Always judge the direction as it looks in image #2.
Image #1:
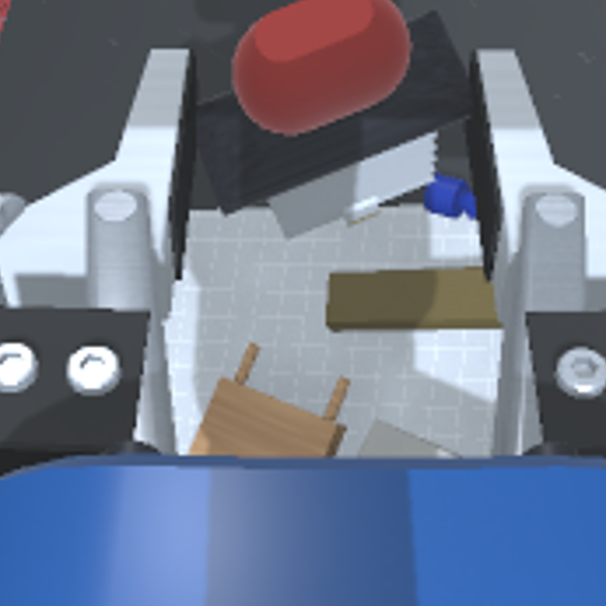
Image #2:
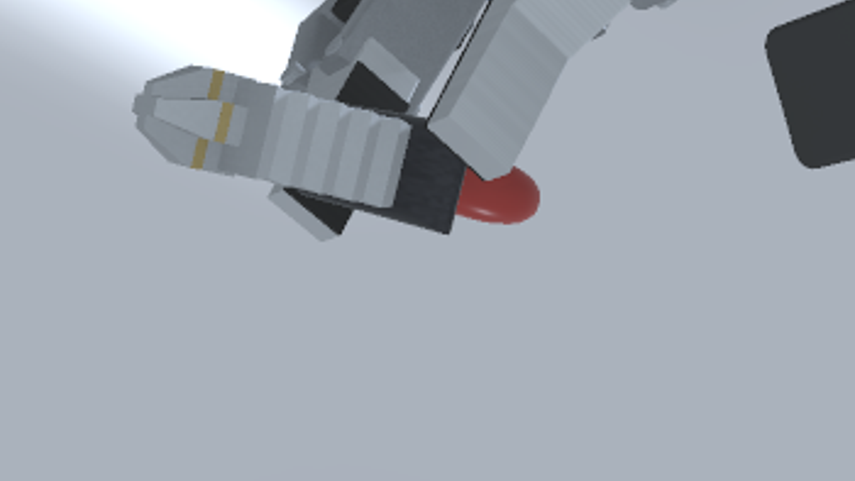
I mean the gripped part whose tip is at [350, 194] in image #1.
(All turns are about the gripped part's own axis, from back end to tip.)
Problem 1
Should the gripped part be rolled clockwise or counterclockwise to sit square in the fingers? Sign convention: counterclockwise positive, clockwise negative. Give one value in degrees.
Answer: +22
